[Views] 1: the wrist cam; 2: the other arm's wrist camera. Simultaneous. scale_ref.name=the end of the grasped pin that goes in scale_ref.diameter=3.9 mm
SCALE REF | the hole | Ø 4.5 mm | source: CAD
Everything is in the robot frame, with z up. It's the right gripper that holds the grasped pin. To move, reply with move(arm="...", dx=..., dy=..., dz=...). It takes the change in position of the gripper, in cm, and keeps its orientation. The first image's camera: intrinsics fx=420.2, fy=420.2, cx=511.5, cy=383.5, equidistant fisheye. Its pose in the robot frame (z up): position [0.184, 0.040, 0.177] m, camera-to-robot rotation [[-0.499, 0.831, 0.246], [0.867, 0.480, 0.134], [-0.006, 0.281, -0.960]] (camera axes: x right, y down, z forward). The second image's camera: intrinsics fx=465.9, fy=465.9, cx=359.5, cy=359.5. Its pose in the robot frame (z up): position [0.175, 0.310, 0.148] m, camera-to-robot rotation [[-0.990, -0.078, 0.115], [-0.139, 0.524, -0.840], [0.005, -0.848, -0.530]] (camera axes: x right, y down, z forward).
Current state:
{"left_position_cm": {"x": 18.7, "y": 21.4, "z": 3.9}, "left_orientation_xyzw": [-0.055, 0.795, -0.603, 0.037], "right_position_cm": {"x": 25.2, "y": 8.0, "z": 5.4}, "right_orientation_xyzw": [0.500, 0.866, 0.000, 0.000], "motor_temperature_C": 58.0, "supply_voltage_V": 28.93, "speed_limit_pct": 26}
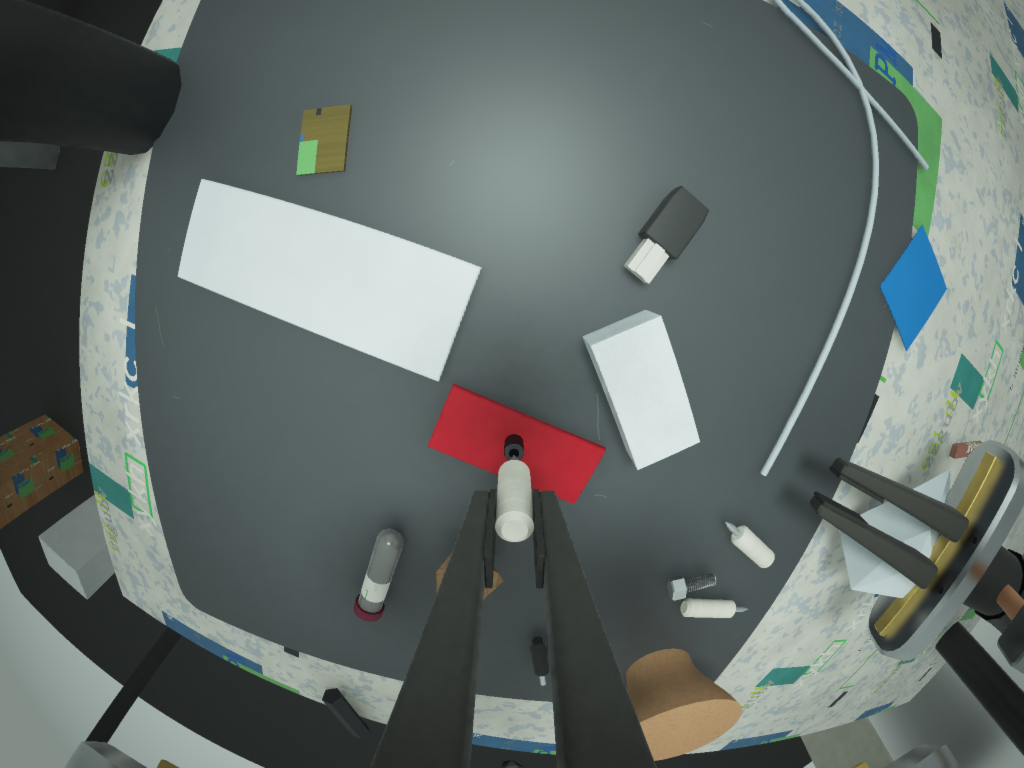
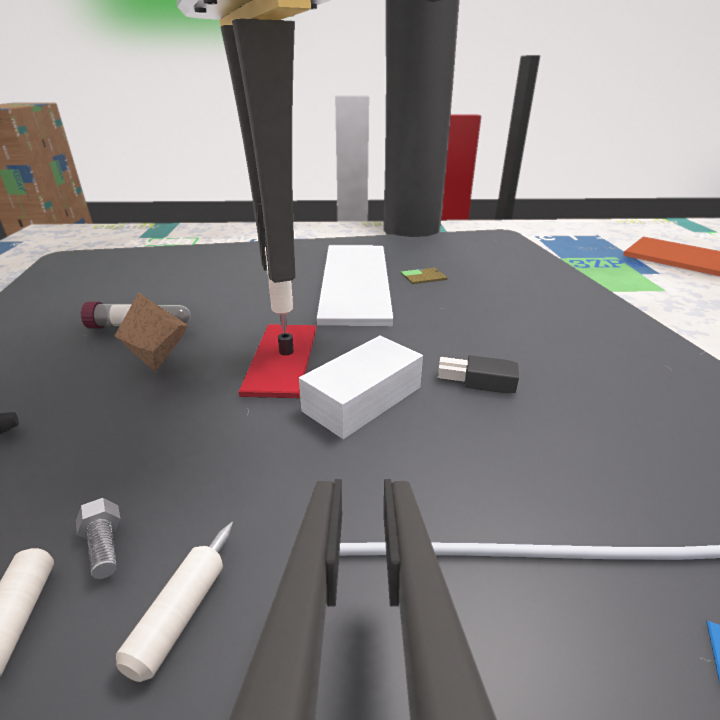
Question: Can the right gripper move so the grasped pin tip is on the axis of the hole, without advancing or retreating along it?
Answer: move(arm="right", dx=0.0, dy=0.0, dz=0.0)

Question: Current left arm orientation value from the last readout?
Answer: [-0.055, 0.795, -0.603, 0.037]
